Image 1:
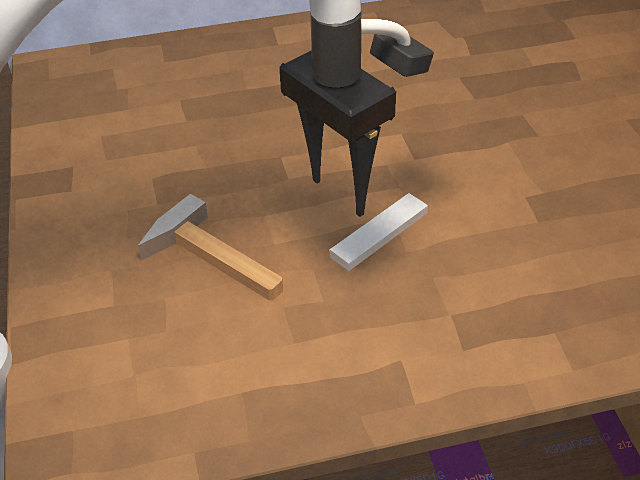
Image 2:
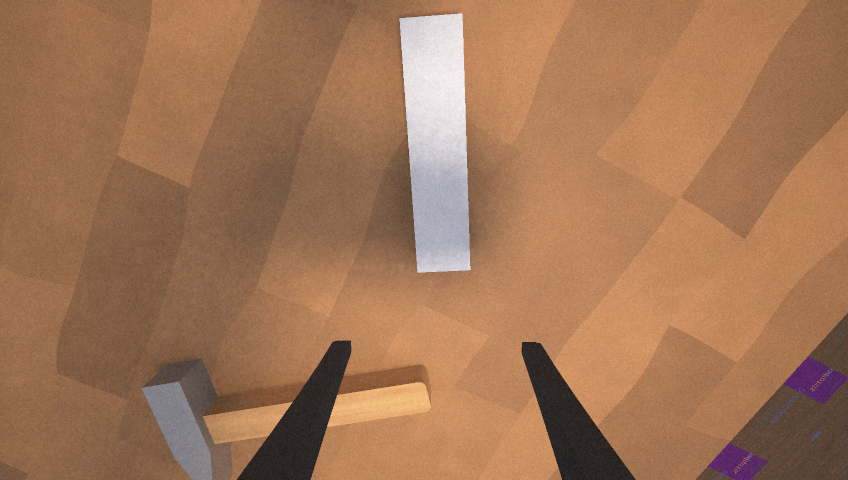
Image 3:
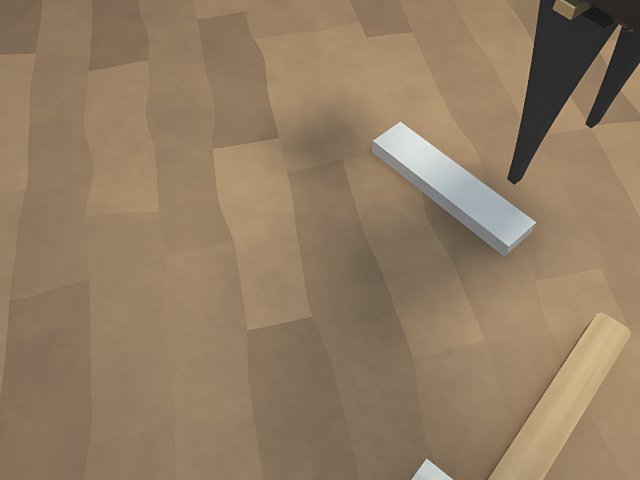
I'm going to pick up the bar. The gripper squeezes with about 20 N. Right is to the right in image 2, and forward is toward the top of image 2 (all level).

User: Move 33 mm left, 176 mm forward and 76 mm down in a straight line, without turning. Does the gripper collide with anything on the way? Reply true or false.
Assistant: false
